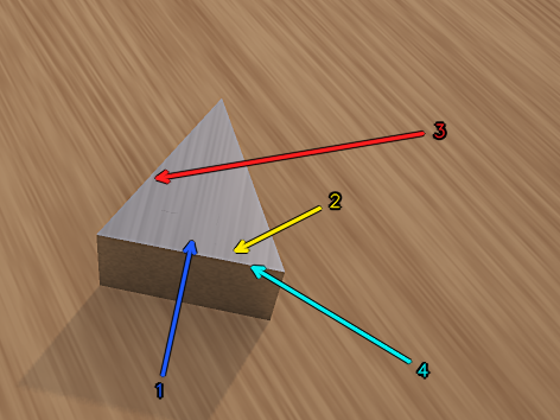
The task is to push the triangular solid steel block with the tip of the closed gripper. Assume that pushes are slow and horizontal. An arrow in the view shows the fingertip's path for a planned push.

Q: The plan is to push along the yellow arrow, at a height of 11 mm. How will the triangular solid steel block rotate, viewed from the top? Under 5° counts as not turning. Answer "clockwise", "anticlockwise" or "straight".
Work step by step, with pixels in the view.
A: The push goes from [319, 208] to [236, 250].
In the view, it goes mostly left.
The center of mass is at [197, 222].
The push's line passes below the center of mass.
Pushing left, below the center of mass, turns it clockwise.
Answer: clockwise
